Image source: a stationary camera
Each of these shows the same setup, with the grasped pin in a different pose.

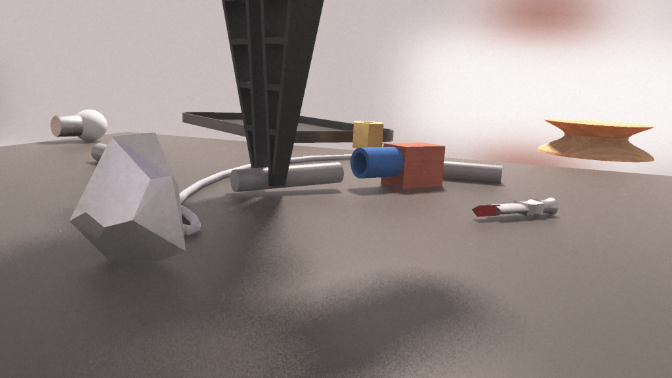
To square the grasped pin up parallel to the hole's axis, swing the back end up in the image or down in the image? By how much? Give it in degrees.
2° up

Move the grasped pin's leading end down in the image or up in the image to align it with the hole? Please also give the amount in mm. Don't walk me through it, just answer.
5 mm up

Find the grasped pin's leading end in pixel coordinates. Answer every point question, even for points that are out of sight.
(338, 172)

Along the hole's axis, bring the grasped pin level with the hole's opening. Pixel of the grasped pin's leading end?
(355, 171)

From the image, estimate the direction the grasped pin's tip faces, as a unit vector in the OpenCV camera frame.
[0.86, -0.08, 0.51]

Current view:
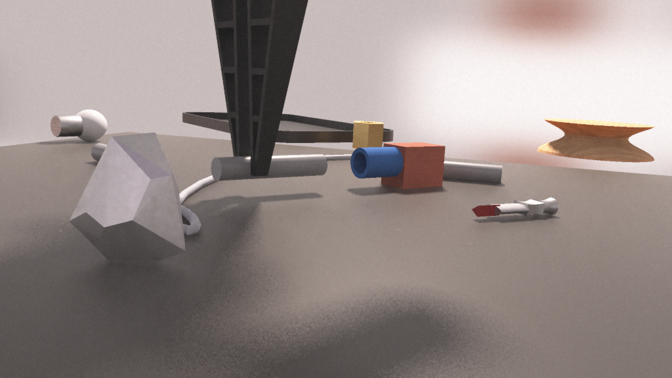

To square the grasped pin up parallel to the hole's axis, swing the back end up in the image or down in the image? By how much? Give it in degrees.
0°

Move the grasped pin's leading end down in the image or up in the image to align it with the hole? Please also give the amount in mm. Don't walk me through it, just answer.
0 mm

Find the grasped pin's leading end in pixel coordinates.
(321, 164)

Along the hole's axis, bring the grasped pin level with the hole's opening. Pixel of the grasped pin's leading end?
(359, 163)

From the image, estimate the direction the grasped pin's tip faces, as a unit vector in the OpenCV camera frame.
[0.81, -0.06, 0.58]

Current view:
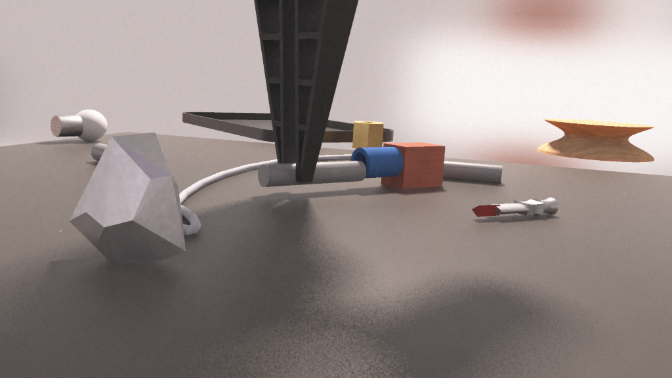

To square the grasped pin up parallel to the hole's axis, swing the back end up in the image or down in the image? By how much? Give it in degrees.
0°

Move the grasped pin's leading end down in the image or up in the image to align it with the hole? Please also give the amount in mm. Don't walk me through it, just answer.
4 mm up

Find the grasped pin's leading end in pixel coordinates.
(359, 170)

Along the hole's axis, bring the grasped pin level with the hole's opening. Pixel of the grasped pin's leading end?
(361, 170)

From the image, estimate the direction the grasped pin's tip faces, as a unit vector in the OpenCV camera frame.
[0.81, -0.06, 0.58]

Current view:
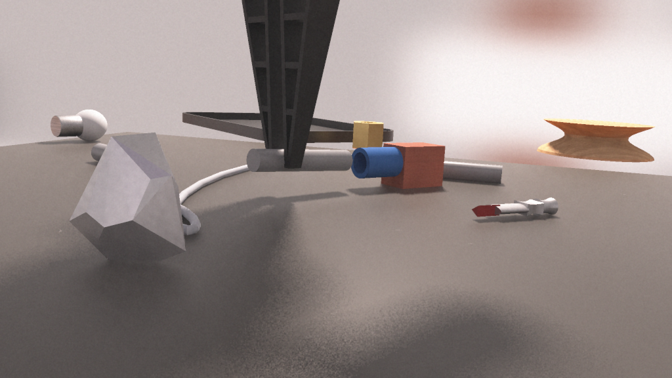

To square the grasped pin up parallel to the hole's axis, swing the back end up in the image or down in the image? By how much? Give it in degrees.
2° down

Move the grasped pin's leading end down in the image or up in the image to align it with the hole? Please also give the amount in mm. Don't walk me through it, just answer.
2 mm down

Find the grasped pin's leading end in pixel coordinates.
(345, 160)

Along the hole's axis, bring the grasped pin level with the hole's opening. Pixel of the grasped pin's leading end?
(360, 159)

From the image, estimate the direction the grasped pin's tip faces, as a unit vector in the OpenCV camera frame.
[0.74, -0.03, 0.67]

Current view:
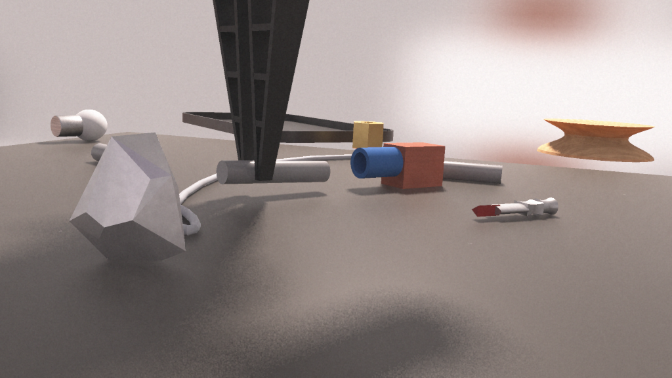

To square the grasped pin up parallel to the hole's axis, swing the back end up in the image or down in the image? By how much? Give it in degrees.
2° down

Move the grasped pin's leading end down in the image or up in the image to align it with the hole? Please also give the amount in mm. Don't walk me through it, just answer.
4 mm up

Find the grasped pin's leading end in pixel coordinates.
(323, 171)

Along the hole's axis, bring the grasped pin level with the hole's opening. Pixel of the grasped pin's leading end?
(359, 169)

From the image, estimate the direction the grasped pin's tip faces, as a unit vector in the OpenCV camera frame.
[0.78, -0.02, 0.62]

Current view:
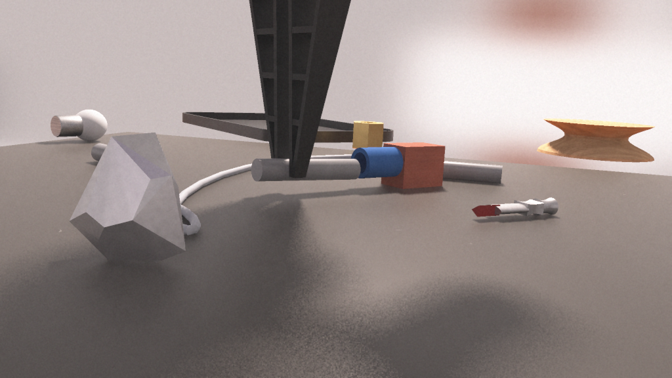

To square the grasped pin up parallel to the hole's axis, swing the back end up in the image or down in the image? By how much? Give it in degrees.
2° down

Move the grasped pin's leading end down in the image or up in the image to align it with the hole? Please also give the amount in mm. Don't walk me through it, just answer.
3 mm up

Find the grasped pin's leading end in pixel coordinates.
(354, 169)

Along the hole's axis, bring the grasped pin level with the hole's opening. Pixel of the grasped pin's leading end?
(361, 168)

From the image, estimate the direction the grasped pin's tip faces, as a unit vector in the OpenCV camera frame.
[0.81, -0.02, 0.59]

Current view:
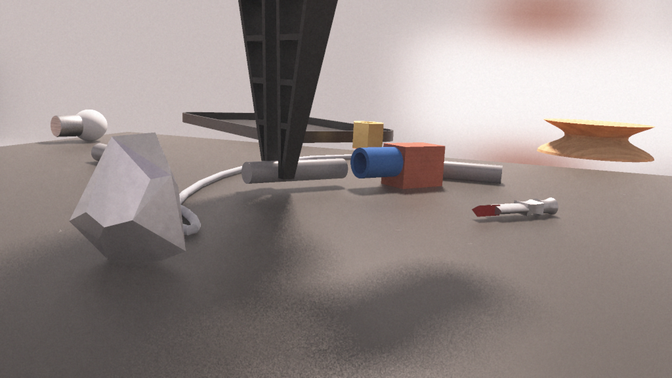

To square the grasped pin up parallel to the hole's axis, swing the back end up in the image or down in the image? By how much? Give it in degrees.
0°

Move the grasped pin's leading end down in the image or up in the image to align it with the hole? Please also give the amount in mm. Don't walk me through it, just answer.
2 mm up

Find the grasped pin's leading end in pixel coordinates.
(342, 168)

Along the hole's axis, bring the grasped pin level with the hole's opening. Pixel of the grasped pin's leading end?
(346, 168)

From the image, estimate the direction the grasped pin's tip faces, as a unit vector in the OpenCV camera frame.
[0.81, -0.06, 0.58]
